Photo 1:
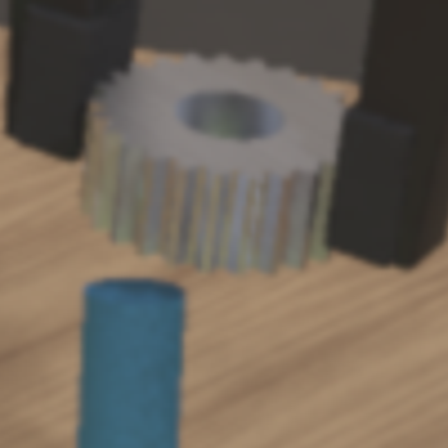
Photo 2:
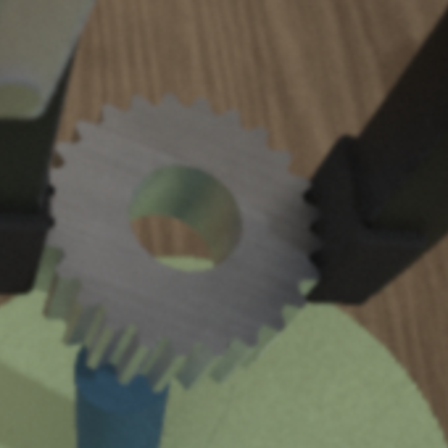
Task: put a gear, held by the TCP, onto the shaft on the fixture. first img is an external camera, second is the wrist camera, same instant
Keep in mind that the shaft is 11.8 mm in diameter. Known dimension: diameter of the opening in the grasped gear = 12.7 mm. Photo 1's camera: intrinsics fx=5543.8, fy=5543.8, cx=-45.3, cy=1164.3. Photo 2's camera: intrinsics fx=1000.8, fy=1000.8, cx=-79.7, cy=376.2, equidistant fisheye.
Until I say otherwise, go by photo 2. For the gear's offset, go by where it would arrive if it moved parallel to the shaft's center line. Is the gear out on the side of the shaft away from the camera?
Yes
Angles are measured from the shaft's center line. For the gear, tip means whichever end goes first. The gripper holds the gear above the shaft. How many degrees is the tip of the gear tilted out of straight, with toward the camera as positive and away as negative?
-7°
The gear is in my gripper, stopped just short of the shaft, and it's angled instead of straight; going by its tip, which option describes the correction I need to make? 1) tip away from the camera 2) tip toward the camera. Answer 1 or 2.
2
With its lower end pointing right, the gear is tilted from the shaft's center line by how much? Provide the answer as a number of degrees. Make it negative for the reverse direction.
-10
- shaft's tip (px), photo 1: [134, 290]
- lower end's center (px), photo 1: [216, 212]
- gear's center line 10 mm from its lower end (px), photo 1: [227, 131]
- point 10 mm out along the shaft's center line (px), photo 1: [139, 204]
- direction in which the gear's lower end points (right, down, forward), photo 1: [-0.10, 0.81, 0.58]
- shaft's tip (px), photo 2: [122, 368]
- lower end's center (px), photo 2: [161, 262]
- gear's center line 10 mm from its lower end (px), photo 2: [181, 225]
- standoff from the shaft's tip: 7.9 mm
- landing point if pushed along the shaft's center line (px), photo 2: [158, 297]
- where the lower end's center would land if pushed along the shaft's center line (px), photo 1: [213, 279]
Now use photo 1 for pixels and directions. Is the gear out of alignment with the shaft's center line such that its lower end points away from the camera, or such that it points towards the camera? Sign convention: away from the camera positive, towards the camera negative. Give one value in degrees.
11
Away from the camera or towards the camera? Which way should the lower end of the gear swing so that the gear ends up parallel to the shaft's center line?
towards
